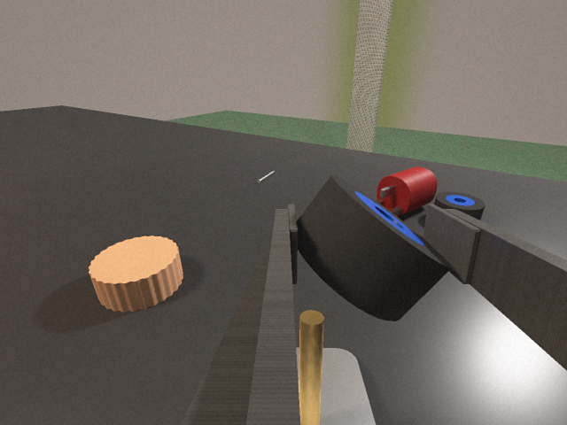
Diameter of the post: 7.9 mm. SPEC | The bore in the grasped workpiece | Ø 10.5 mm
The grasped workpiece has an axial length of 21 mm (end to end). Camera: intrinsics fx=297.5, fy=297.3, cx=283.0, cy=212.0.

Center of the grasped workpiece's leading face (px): (344, 267)
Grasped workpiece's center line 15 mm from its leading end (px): (376, 231)
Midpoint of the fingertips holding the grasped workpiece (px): (359, 225)
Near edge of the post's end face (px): (311, 324)
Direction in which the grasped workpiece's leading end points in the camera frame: [-0.57, 0.77, 0.28]
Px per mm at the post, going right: 3.1
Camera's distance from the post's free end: 10.4 cm
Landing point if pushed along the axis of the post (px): (341, 316)
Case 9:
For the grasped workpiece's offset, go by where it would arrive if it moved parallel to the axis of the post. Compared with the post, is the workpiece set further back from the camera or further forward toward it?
Further back
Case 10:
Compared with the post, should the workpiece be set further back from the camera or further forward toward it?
Further forward
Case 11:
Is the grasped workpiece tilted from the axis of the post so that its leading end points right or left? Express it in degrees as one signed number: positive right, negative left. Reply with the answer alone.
-35
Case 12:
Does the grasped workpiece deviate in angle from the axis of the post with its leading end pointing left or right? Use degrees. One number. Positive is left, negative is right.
+35
